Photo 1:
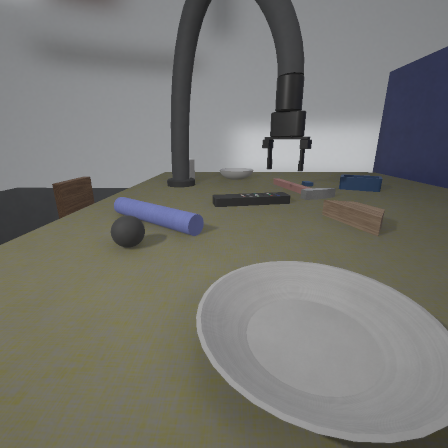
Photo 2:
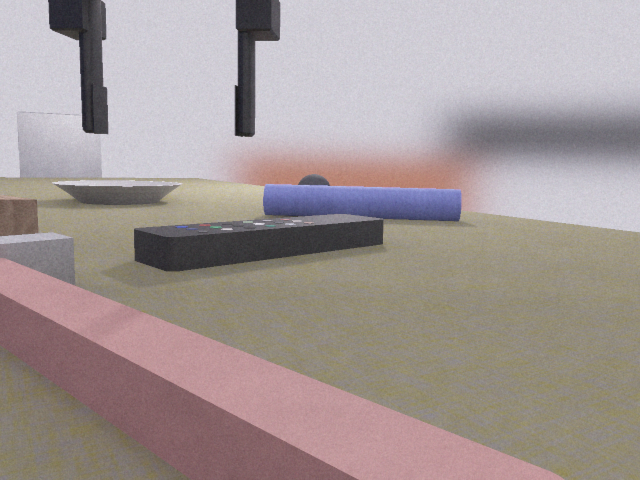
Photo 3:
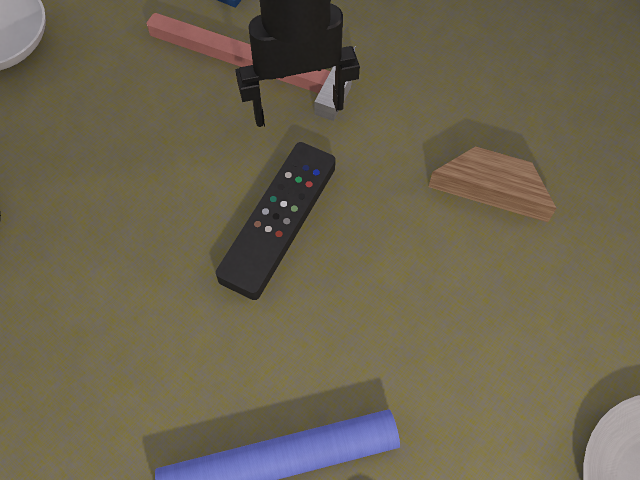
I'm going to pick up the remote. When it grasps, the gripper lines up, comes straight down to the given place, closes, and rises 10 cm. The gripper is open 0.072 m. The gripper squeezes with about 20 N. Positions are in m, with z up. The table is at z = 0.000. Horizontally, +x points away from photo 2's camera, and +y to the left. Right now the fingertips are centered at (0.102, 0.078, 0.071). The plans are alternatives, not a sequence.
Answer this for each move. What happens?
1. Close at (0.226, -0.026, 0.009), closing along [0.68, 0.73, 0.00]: It's held firmly, and lifts cleanly.
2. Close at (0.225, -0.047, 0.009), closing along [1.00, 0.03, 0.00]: It slips out as the fingers close.
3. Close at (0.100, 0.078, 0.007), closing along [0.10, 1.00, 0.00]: It slips out as the fingers close.
